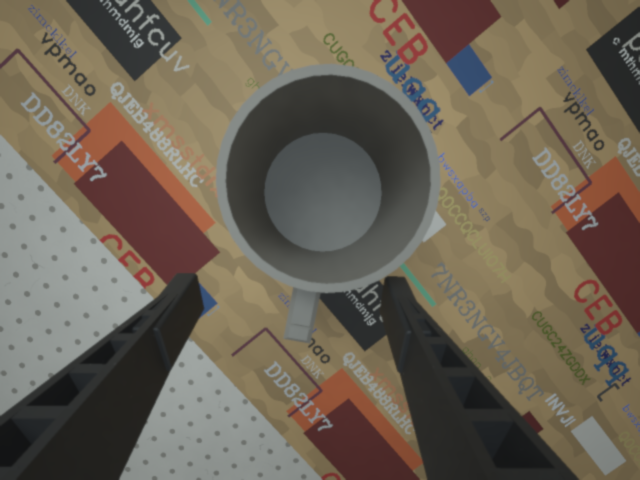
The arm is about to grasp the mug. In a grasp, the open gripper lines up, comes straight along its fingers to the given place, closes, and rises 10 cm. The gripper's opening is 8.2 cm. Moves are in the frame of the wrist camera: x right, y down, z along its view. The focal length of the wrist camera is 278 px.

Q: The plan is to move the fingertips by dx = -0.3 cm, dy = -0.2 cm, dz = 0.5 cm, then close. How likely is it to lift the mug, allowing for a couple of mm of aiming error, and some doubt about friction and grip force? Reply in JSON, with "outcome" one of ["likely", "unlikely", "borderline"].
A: {"outcome": "likely"}

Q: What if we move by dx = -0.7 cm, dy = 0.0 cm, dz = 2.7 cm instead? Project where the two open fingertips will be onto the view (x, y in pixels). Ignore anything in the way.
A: [209, 282] and [357, 284]

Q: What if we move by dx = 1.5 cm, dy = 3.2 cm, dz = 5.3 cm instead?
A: [259, 326] and [386, 328]

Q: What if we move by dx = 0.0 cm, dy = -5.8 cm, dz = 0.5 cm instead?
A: [206, 167] and [379, 171]

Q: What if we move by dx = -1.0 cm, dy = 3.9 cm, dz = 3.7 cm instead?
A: [211, 347] and [350, 348]

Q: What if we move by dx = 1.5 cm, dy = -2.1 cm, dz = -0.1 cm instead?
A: [233, 244] and [414, 247]

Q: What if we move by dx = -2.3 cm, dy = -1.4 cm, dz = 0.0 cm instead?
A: [150, 261] and [331, 264]

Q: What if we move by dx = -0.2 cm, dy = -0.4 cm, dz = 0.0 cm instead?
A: [198, 284] and [378, 286]

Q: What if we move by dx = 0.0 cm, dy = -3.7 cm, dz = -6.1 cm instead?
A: [89, 184] and [438, 191]
